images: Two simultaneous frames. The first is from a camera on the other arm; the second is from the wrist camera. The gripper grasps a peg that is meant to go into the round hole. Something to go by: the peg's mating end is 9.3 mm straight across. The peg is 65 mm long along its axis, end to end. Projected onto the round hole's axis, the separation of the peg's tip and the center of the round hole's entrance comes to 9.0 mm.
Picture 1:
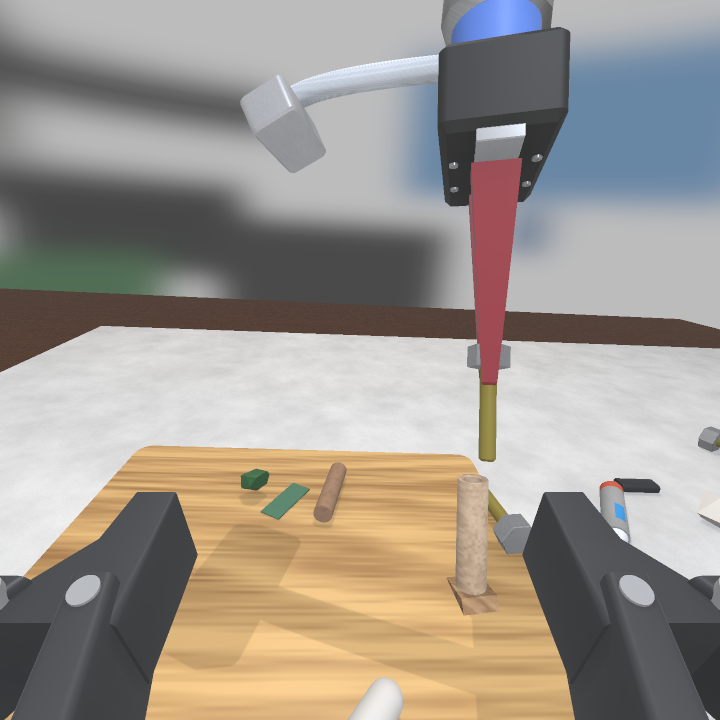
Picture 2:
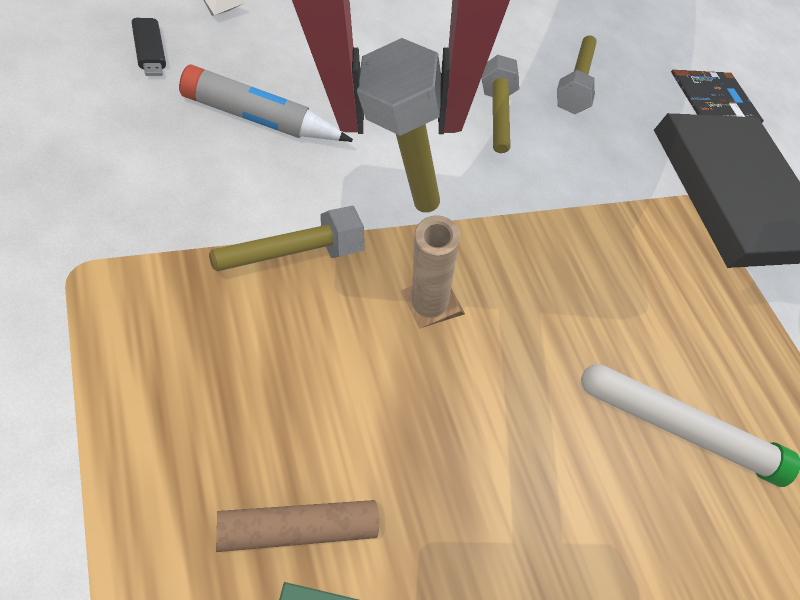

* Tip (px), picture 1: (487,461)
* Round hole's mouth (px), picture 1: (472,478)
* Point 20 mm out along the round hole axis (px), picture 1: (473,442)
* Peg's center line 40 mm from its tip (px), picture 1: (488,389)
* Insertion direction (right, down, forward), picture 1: [-0.01, 1.00, 0.03]
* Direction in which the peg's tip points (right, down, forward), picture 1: [-0.05, 0.99, -0.13]
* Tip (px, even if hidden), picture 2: (427,203)
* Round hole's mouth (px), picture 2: (437,234)
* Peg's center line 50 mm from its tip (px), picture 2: (405,108)
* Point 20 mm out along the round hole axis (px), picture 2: (440,204)
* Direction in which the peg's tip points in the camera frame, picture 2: [0.15, 0.41, 0.90]
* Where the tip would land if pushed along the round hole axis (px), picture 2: (426,216)
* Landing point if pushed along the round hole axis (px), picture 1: (486,477)
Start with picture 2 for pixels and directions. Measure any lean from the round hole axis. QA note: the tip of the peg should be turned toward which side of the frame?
Left
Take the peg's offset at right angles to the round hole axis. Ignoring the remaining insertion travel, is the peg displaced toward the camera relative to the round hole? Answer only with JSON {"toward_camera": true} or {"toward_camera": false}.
{"toward_camera": false}
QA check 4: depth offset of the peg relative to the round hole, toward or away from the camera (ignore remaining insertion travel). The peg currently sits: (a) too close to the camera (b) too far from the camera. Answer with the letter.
b
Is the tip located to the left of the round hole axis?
Yes
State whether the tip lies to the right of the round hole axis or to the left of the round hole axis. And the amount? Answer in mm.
Left, 4.5 mm
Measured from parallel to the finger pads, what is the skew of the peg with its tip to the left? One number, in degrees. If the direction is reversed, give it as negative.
-9
